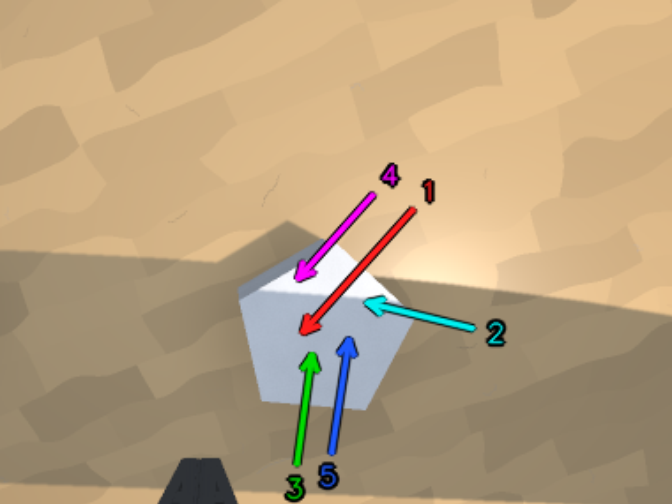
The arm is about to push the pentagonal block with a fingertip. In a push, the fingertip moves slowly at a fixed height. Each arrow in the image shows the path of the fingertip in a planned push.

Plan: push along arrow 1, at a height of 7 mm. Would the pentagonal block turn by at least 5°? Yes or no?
No
